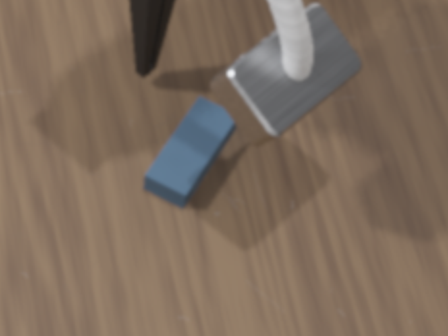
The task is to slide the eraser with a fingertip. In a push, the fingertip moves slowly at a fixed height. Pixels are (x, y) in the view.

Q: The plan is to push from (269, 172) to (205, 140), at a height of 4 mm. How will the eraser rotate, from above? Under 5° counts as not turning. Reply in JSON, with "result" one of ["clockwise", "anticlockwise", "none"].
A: {"result": "anticlockwise"}

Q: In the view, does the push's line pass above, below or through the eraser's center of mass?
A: Above it

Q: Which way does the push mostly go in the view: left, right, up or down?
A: left
